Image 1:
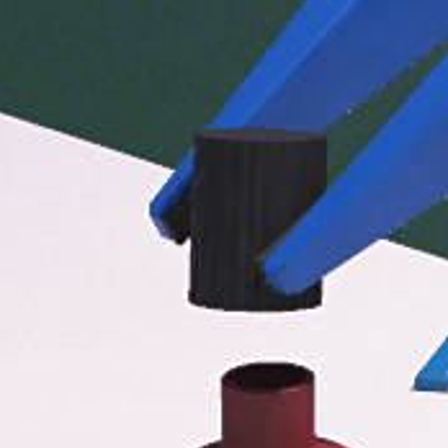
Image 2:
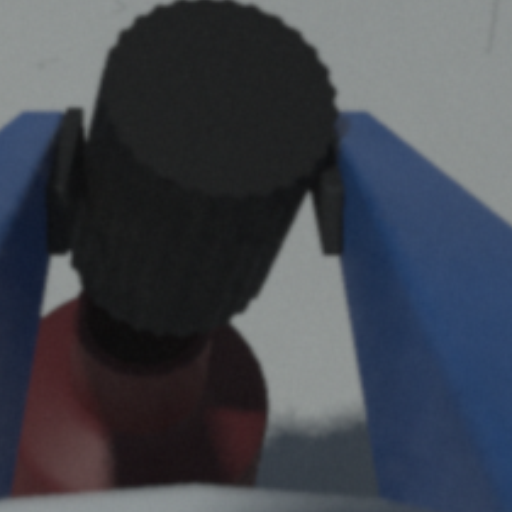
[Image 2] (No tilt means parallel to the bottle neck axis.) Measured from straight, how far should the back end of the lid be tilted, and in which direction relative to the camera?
8°, away from the camera
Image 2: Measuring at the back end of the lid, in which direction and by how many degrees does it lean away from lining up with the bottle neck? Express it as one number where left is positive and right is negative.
-7°
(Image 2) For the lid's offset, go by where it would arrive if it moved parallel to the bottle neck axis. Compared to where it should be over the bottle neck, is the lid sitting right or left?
right
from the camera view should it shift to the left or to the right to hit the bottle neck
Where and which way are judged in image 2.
to the left
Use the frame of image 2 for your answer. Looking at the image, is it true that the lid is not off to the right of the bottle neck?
No
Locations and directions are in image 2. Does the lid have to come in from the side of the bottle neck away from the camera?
Yes
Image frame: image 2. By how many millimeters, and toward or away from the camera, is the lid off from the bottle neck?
1.0 mm away from the camera.
